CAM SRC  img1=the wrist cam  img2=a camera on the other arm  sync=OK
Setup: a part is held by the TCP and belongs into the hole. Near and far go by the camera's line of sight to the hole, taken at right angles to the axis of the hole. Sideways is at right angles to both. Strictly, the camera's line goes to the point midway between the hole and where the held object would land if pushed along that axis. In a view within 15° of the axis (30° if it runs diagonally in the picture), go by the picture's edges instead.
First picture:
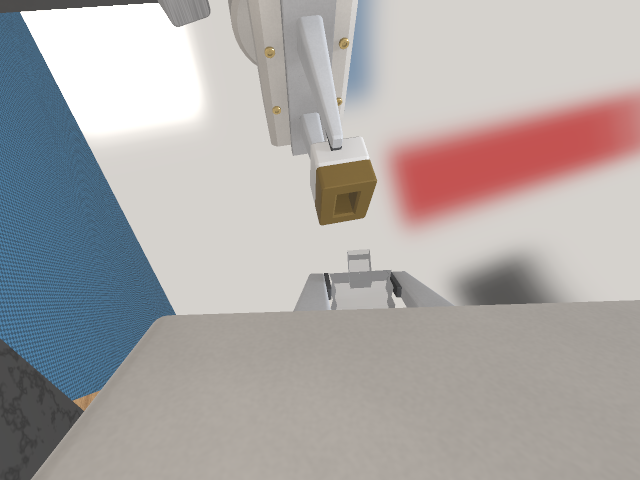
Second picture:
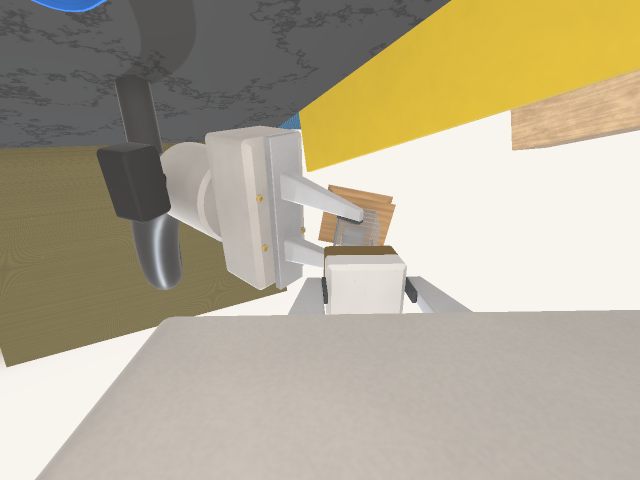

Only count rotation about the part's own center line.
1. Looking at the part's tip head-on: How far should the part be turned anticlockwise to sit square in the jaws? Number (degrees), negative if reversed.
10
